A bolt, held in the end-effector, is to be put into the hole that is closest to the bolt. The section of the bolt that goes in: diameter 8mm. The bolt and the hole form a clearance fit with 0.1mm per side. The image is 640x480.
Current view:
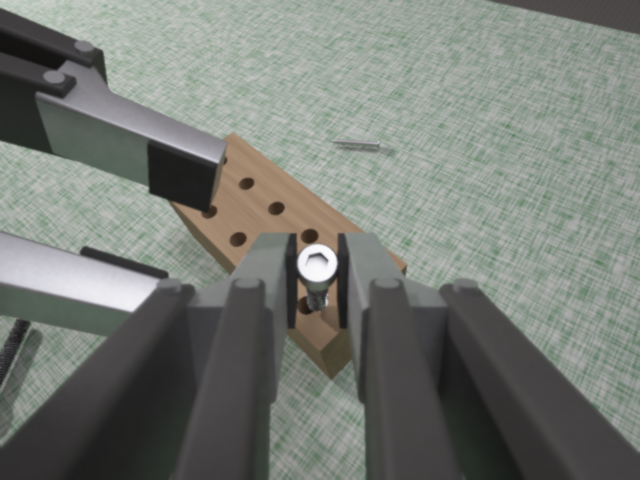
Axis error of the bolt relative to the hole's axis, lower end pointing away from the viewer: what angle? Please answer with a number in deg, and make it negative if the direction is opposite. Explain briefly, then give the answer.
Lower end at x=317, y=302
30 mm back along its center line: x=317, y=280
If it were straight, that would be at x=306, y=266
The difference has a component of 15.4 px toward the viewer
At about 2.7 px/mm, that's 15.4 / 2.7 = 5.7 mm
Its top leans asin(5.7 / 30) = 11° that way, so its lower end points away from the viewer
Answer: 11
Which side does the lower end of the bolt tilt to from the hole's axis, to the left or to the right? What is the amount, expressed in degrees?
4° left
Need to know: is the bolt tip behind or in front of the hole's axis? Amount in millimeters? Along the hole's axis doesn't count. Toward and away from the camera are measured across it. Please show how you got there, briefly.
Lower end at x=317, y=302, hole at x=306, y=305
Gap along the axis ≈ 3.0 mm
Pushed straight in, it lands at x=318, y=305
Its miss has a component of 3.5 px toward the viewer
Scale that way ≈ 2.29 px/mm
Offset = 3.5 / 2.29 = 1.5 mm
Answer: 1.5 mm in front
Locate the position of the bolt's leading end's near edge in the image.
x=320, y=311
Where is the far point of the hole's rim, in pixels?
x=304, y=296
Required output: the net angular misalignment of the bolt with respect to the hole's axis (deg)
12
